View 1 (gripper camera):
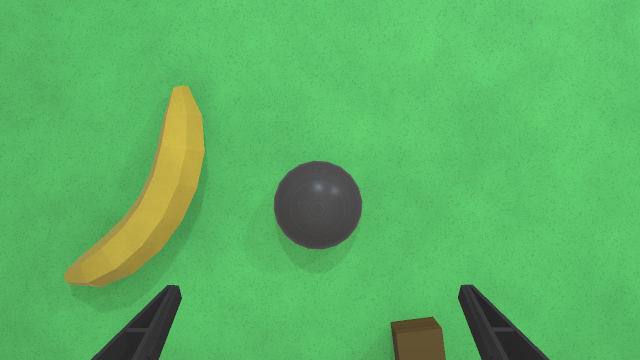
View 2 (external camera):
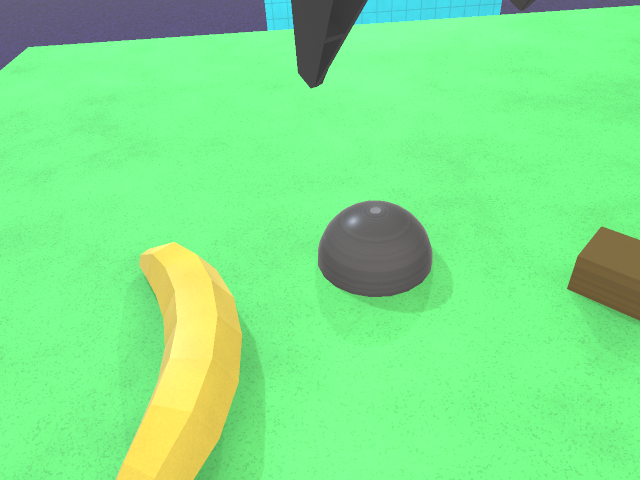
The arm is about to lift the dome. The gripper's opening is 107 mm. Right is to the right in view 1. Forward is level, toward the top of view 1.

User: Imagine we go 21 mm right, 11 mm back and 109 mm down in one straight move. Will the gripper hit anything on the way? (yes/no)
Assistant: no
